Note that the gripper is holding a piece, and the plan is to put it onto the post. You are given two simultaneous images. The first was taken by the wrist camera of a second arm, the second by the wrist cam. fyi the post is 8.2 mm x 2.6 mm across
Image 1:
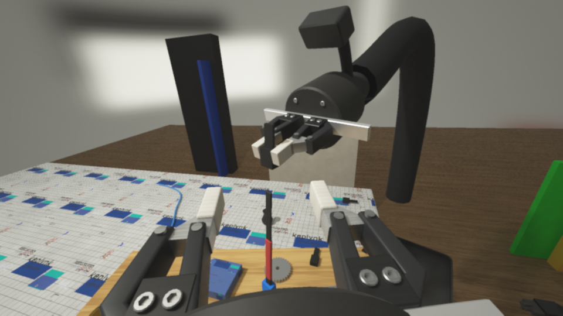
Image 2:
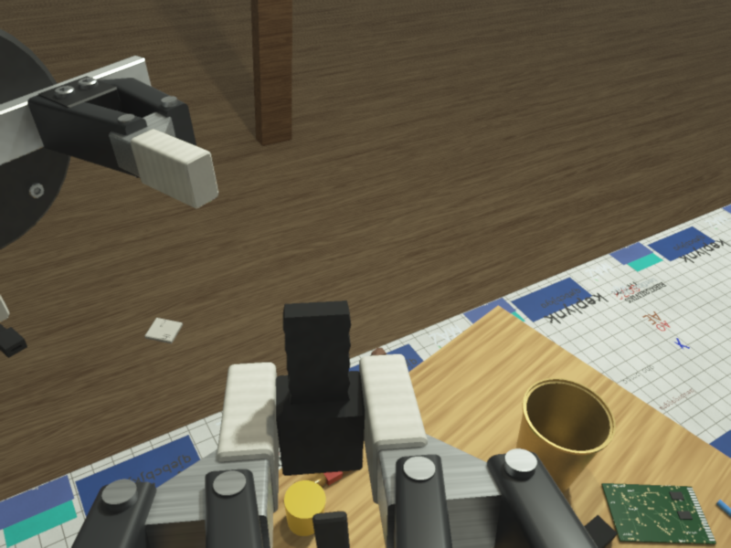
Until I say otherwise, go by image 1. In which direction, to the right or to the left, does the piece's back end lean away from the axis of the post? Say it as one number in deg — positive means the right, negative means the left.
-1

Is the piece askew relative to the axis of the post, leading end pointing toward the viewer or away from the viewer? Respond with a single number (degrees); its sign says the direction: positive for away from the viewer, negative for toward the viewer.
-3

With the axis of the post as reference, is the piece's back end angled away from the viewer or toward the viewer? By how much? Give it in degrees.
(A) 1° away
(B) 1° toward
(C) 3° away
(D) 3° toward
C

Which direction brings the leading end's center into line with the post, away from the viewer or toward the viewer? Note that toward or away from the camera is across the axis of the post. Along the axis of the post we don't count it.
Toward

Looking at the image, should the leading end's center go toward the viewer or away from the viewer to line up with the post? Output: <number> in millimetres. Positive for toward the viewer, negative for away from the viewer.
1.2

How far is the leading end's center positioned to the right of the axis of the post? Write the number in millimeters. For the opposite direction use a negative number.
1.0

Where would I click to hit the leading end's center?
(269, 166)

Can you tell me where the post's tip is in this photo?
(268, 191)

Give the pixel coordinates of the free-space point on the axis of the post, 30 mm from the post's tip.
(268, 165)

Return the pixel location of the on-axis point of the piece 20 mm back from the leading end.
(269, 146)

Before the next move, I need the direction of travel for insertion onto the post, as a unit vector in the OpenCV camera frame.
[-0.03, 0.90, 0.44]

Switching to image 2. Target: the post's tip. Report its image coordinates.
(329, 515)

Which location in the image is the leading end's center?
(321, 451)

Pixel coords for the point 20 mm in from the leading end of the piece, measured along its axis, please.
(319, 390)

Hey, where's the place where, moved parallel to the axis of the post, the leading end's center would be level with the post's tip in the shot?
(330, 522)

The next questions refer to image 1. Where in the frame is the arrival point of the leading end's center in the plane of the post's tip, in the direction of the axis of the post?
(269, 190)
